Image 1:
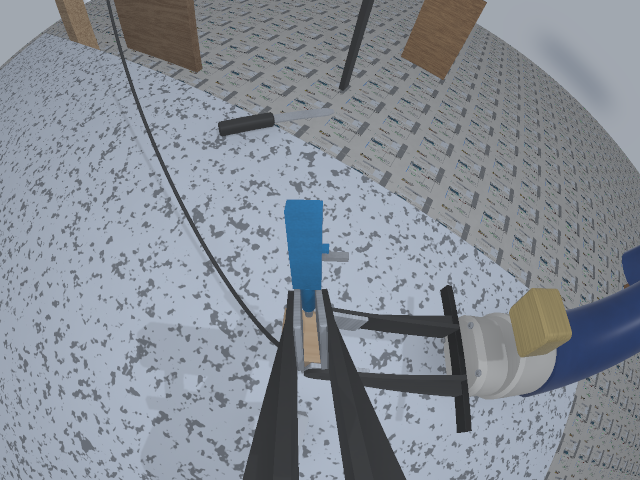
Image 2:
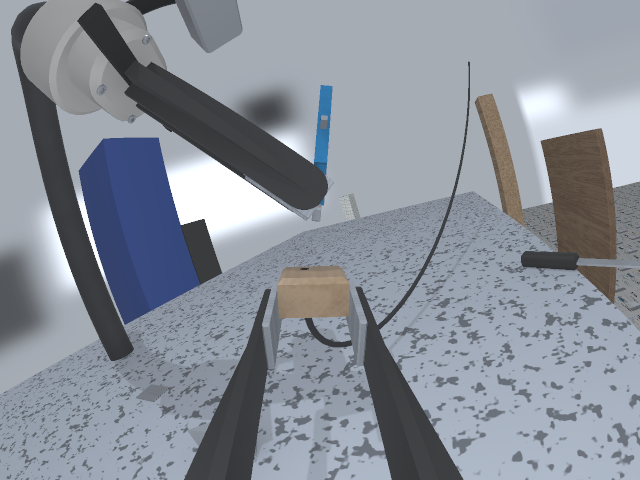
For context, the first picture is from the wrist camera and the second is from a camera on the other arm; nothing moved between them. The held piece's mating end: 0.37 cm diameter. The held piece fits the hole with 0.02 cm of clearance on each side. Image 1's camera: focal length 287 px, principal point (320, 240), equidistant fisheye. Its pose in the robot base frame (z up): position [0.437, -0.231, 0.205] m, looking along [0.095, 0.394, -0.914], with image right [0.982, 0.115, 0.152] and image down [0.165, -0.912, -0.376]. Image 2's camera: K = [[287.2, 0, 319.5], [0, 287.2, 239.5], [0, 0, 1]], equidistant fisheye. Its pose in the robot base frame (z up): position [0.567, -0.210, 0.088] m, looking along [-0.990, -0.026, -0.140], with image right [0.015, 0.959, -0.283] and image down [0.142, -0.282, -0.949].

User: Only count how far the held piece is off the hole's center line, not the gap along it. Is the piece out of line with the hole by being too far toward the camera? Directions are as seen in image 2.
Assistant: Yes

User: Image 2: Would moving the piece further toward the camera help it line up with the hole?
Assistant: No

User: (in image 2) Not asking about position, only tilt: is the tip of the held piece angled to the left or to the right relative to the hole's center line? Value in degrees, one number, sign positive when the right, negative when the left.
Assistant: -6

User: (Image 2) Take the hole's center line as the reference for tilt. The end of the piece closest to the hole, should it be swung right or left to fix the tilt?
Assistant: It should be swung right.

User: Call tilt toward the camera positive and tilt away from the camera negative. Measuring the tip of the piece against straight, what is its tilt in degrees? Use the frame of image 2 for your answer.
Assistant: +10°

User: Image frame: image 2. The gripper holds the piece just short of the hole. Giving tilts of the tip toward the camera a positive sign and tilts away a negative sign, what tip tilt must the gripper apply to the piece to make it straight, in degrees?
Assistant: -10°
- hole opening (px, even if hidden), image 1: (294, 339)
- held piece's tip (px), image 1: (309, 314)
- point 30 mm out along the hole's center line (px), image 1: (302, 316)
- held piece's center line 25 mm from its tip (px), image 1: (307, 281)
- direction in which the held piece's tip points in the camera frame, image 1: [-0.01, 0.69, 0.72]
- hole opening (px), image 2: (304, 268)
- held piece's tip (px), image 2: (315, 220)
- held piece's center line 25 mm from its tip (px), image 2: (320, 162)
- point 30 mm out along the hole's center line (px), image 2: (302, 199)
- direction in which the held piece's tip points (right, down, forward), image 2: [-0.07, 1.00, -0.04]
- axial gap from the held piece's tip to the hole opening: 0.0210 m
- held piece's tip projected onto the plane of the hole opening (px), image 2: (317, 270)
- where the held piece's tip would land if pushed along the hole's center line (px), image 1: (303, 330)
